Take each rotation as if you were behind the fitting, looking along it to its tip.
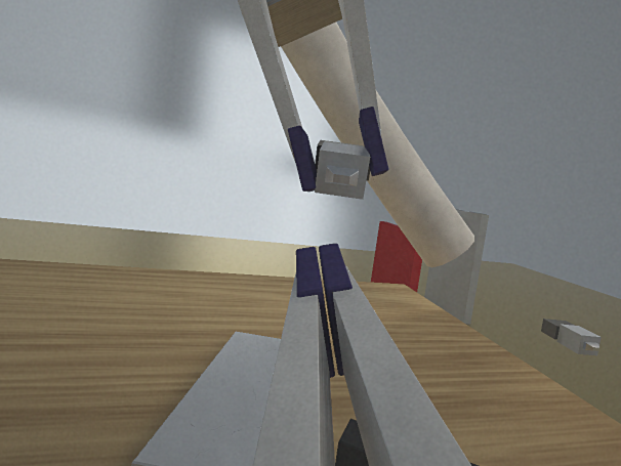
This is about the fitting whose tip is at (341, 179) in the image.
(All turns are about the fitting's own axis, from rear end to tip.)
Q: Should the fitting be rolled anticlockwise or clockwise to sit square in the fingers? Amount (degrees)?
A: 22 degrees clockwise
